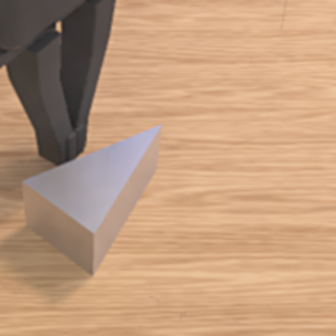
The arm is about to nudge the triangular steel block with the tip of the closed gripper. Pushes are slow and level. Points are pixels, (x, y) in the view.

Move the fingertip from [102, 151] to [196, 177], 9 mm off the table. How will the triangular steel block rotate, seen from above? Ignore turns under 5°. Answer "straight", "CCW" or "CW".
CW
